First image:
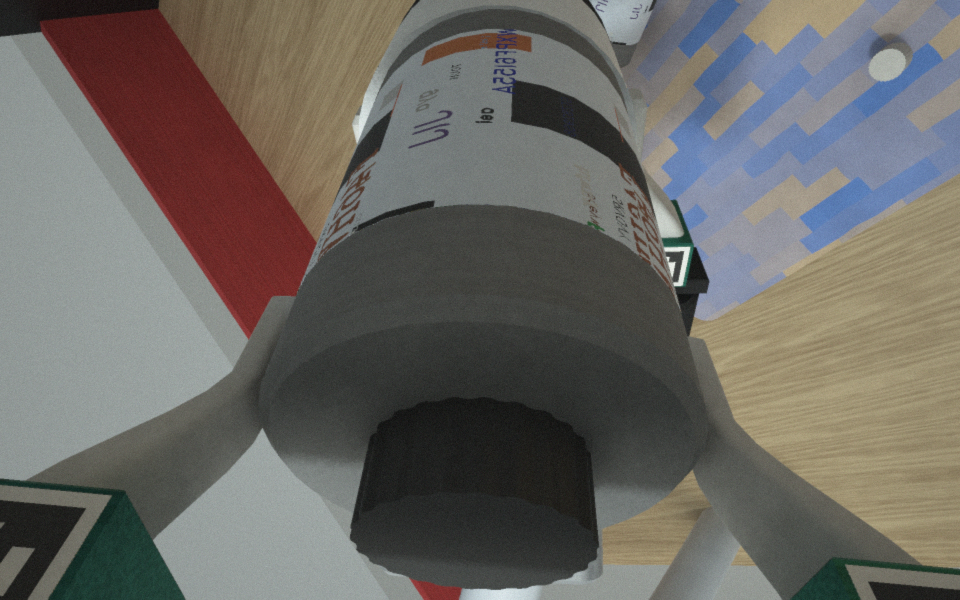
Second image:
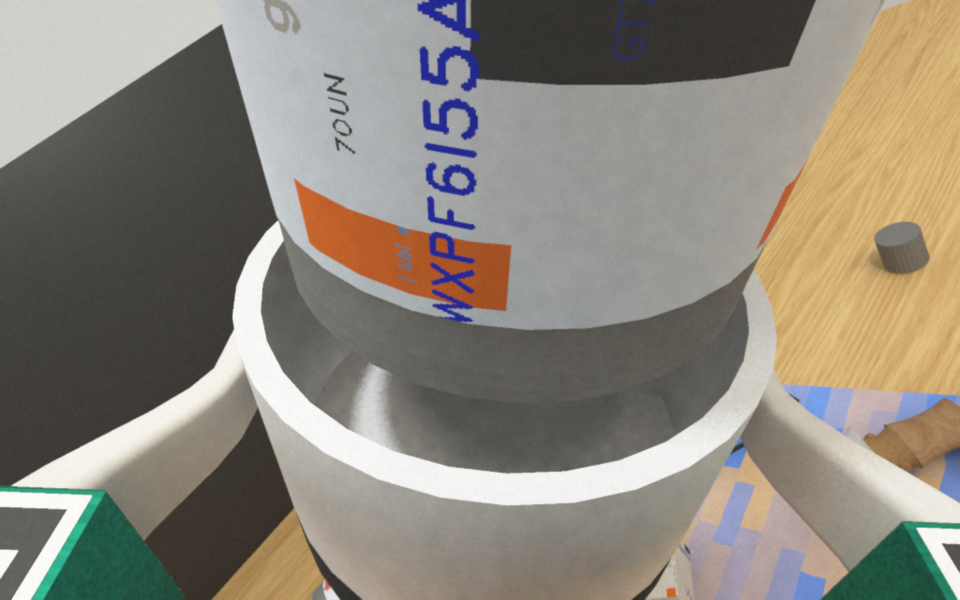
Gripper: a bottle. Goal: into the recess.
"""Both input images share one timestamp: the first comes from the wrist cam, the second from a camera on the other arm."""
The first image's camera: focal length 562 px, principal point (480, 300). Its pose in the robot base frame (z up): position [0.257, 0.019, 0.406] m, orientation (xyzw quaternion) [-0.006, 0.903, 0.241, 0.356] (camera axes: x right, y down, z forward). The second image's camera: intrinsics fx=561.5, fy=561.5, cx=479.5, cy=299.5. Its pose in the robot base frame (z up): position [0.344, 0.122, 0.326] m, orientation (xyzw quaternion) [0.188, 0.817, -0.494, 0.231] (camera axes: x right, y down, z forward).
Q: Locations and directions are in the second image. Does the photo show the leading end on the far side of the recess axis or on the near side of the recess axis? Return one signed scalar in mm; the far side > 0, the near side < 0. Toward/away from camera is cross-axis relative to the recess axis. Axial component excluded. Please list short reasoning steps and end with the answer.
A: The second image: leading end at (513, 233), recess at (504, 267)
The first image: leading end at (499, 138), recess at (495, 155)
Let g be the gap along the axis, d the offset away from the second image's camera, and s the offset to the right in the second image
s ≈ 0.9 mm
In the second image it looks 5.0 mm out along the axis: 0.79 g + 0.61 d = 5.0
In the first image it looks -4.1 mm out along the axis: 0.46 g - 0.88 d - 0.06 s = -4.1
Solving: g = 2.0 mm, d = 5.6 mm
Answer: 5.6
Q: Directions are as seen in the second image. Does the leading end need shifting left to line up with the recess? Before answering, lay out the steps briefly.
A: Leading end at (513, 233), recess at (504, 267)
Gap along the axis ≈ 2.0 mm
Pushed straight in, it lands at (512, 244)
Its miss has a component of 6.5 px right
Scale that way ≈ 7.02 px/mm
Offset = 6.5 / 7.02 = 0.9 mm
Answer: yes
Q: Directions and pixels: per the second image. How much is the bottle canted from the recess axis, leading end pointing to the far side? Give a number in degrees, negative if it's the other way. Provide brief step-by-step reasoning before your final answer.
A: If it were straight, the bottle would be seen about 56° from end-on
It's seen about 52° from end-on
Its back end leans 56 - 52 = 4° to the near side, so its leading end points to the far side
Answer: 4
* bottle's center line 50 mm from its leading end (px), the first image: (490, 275)
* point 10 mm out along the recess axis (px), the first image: (494, 174)
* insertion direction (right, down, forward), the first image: [0.05, -0.67, 0.74]
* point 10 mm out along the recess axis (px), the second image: (509, 204)
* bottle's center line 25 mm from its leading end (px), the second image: (528, 56)
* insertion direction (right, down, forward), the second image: [-0.03, 0.76, 0.65]
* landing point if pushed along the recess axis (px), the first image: (499, 134)
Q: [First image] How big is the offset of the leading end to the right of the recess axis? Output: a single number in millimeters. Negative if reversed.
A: 0.6
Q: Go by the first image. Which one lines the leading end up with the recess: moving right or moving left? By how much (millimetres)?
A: left, 0.6 mm
